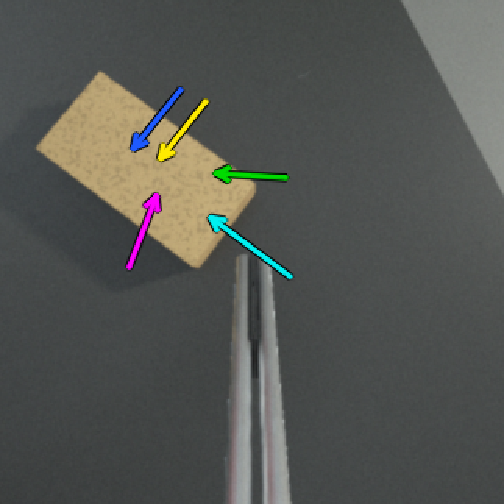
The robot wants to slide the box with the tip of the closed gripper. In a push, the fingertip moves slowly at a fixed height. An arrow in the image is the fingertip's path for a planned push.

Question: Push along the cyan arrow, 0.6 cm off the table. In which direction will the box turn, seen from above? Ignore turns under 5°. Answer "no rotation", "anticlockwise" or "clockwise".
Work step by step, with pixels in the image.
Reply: The push goes from (290, 276) to (210, 217).
In the image, it goes mostly left.
The center of mass is at (150, 171). Projected to the push's height, it's at (153, 175).
The push's line passes through the center of mass.
Pushing left, through the center of mass, slides it with almost no turn.
Answer: no rotation
